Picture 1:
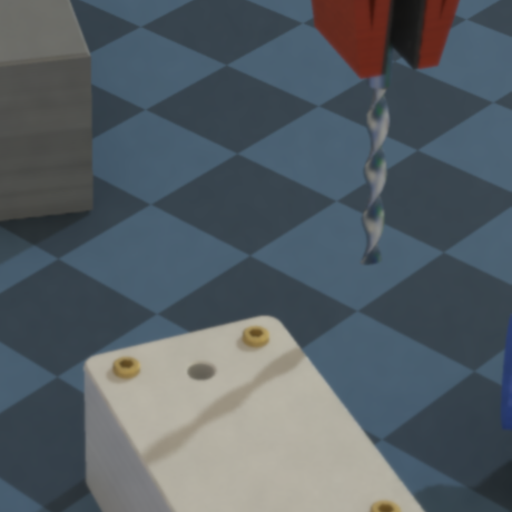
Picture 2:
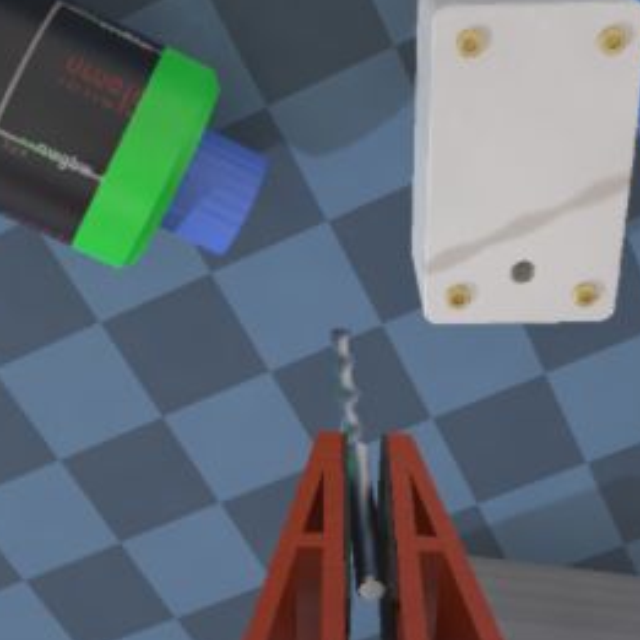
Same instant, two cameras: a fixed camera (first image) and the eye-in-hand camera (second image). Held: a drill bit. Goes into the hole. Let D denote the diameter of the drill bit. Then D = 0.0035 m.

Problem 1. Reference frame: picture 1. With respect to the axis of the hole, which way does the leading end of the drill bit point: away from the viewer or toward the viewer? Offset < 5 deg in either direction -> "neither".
neither

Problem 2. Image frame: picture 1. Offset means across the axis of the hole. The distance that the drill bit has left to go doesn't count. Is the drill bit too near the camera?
No

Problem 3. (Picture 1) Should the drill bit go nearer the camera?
Yes
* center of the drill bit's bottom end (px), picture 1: (371, 261)
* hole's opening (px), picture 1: (200, 370)
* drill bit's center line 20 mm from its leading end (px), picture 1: (375, 150)
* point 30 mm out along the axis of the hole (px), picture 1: (204, 202)
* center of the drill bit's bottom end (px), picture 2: (340, 332)
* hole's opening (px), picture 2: (523, 273)
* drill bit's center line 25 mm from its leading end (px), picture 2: (351, 423)
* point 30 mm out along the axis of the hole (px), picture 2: (563, 371)
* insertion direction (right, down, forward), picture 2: [-0.01, -0.44, 0.90]
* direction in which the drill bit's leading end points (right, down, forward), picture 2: [-0.04, -0.44, 0.90]
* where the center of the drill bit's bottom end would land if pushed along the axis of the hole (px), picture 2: (339, 307)
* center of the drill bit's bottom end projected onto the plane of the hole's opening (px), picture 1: (367, 304)

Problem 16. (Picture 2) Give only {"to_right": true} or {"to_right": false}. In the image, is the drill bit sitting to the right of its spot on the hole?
{"to_right": false}

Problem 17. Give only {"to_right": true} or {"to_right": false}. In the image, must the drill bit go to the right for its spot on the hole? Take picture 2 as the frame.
{"to_right": true}
